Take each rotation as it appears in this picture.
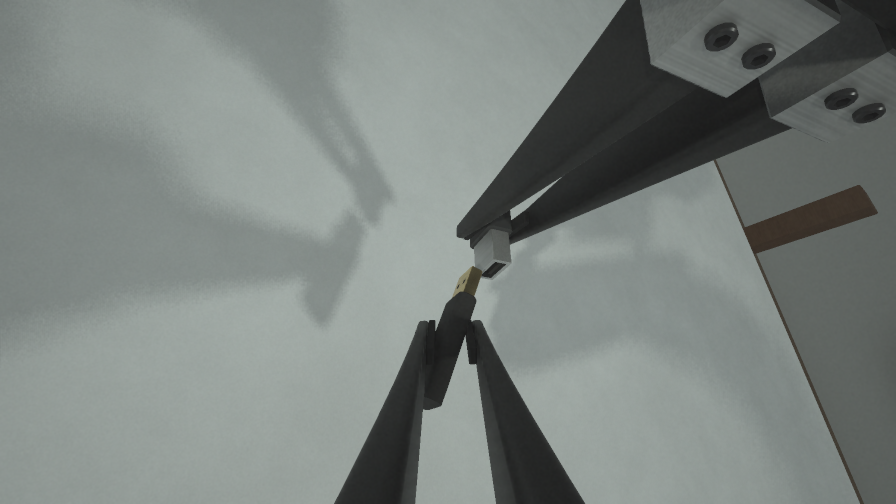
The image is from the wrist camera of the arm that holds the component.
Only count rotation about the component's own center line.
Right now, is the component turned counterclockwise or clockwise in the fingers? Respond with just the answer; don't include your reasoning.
clockwise
